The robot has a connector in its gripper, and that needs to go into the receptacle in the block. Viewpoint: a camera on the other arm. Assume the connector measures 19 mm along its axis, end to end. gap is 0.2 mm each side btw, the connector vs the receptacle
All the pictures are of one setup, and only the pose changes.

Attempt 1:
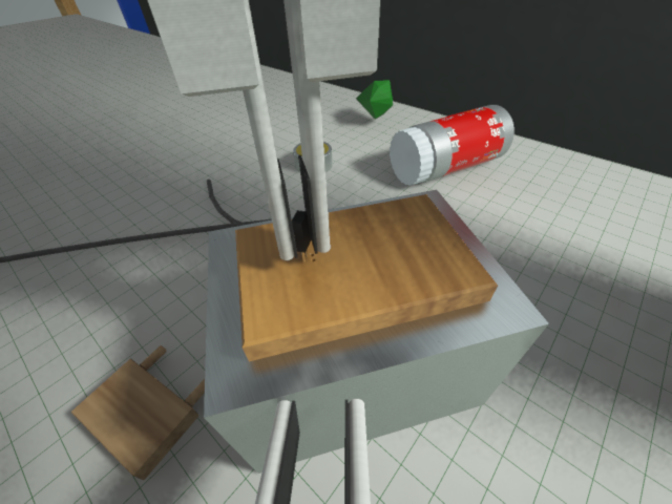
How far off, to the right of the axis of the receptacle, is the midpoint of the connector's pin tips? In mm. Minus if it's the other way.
-2.6
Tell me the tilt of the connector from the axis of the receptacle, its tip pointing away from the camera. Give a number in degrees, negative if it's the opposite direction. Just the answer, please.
0
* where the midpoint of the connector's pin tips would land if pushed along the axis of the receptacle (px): (305, 258)
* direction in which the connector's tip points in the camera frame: [0.03, 0.70, 0.72]

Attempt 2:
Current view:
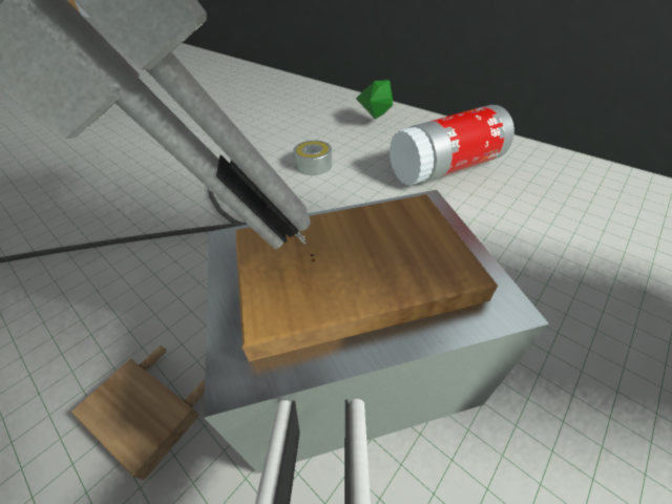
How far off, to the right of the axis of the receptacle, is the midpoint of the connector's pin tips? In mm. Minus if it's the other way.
-2.1
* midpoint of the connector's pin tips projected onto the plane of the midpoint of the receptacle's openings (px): (306, 258)
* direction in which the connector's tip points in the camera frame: [0.52, 0.58, 0.62]

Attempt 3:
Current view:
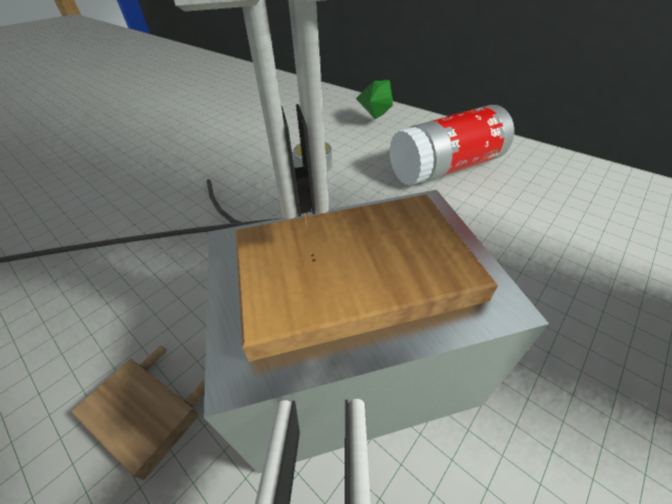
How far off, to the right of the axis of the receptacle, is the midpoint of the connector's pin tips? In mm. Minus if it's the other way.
-0.7
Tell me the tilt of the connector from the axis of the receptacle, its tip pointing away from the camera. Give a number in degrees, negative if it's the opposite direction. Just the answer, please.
0
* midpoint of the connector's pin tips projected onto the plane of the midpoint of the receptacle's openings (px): (309, 248)
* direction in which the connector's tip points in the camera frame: [0.03, 0.70, 0.72]

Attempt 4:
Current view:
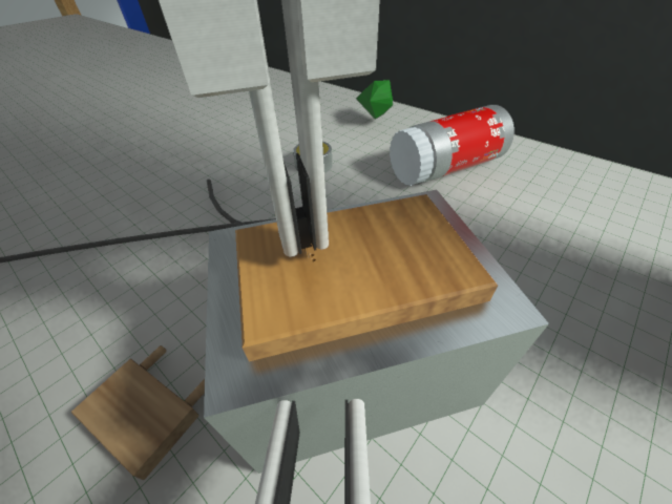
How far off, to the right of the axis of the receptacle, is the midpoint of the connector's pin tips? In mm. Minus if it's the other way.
-1.7
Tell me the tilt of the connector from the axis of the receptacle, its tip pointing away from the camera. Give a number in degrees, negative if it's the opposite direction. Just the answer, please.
0
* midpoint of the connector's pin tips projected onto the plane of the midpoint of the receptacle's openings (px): (307, 255)
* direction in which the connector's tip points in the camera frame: [0.08, 0.69, 0.72]

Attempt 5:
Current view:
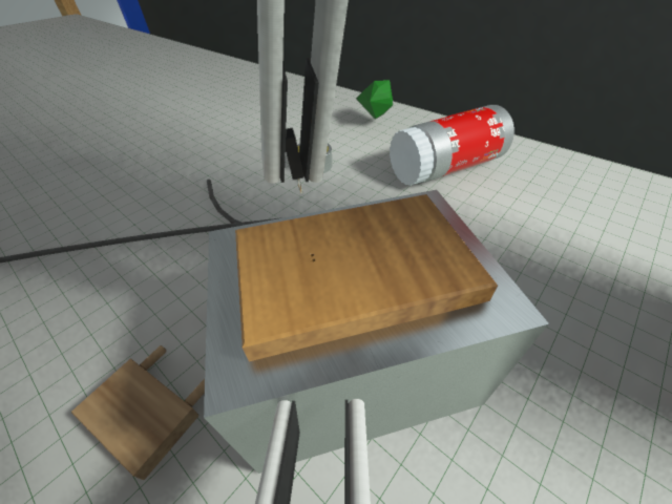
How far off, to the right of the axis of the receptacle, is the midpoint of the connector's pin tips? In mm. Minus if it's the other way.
-1.1
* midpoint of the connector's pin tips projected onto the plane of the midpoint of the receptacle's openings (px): (307, 243)
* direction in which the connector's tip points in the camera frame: [0.10, 0.69, 0.72]
